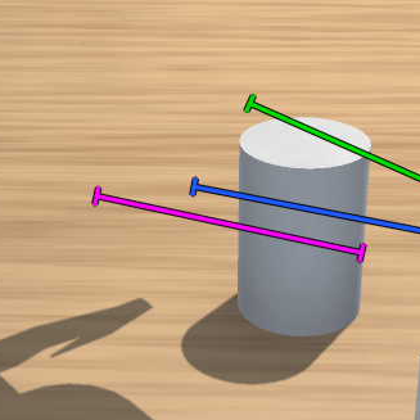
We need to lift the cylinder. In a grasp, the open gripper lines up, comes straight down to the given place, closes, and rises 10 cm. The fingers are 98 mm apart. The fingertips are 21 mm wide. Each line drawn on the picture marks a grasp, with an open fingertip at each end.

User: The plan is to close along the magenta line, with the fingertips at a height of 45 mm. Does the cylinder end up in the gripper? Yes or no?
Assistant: No
